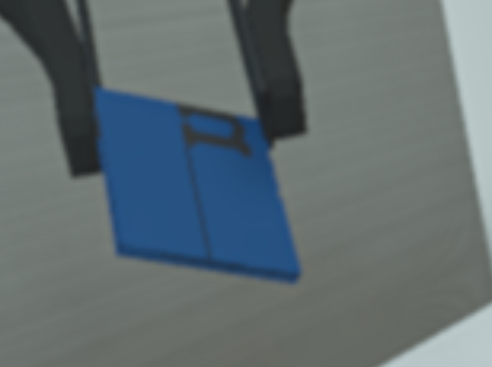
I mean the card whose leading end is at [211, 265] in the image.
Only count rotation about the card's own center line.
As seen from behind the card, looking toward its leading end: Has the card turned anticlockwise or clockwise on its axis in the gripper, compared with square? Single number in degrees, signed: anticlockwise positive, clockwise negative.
26
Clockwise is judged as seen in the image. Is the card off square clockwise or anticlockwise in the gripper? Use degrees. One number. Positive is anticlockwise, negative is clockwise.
-26
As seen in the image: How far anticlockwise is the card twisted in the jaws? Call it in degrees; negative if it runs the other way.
-26
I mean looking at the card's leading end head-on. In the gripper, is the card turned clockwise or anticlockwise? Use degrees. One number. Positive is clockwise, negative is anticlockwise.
26
